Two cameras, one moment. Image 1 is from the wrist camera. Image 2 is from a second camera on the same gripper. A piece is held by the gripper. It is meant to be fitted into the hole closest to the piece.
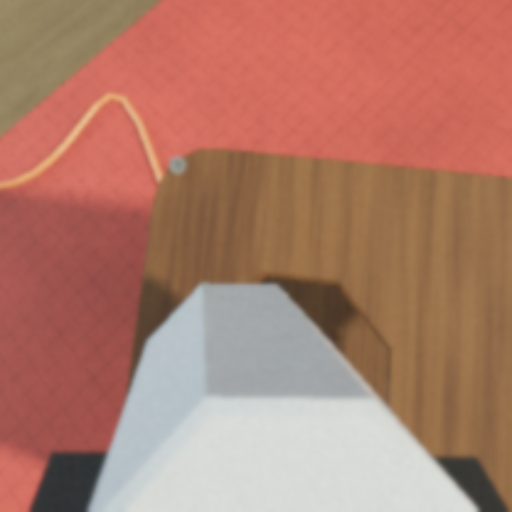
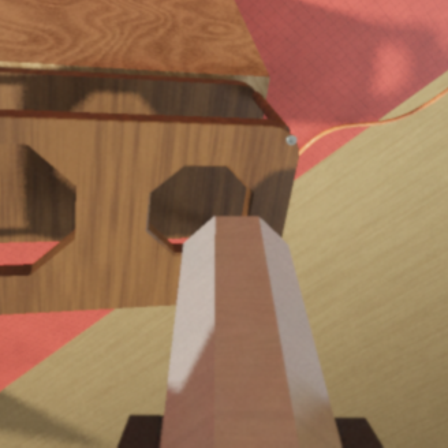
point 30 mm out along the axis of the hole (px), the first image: (275, 389)
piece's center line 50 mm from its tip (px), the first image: (254, 454)
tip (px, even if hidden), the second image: (235, 260)
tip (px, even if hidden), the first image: (239, 383)
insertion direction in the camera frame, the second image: [-0.20, -0.39, 0.90]
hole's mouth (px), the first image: (292, 378)
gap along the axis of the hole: 31.4 mm
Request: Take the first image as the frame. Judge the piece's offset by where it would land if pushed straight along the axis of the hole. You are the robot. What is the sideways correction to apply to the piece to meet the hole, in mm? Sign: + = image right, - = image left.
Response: +7.1 mm
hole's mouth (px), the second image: (200, 212)
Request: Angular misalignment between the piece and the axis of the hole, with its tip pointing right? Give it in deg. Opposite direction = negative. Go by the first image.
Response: -12
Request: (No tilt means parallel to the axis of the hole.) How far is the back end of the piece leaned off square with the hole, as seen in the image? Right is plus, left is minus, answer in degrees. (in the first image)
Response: 12°
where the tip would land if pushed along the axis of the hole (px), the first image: (261, 373)
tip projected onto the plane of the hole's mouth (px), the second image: (217, 212)
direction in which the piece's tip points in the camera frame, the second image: [0.00, -0.30, 0.96]
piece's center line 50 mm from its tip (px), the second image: (242, 368)
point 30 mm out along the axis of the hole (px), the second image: (215, 258)
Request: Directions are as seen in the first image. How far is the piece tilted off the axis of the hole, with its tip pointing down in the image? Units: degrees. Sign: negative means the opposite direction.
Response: -7
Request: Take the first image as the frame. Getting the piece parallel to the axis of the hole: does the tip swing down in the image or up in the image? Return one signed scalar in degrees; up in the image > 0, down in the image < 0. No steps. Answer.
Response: -7
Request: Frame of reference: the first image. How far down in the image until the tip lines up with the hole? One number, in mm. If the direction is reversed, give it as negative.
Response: 1.0
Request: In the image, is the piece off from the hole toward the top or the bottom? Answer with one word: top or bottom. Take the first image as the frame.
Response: top
